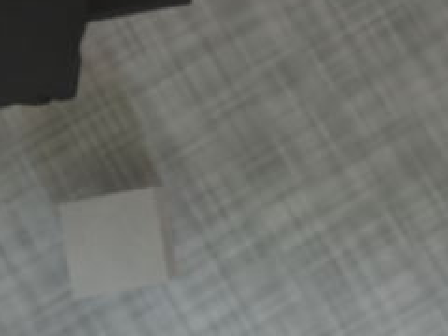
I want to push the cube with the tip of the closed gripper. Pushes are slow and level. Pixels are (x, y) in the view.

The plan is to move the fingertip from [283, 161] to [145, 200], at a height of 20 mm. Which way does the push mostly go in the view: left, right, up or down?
left

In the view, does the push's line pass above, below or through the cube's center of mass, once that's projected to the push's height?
Above it

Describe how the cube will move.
It slides, and turns counterclockwise by about 20° (seen from above).
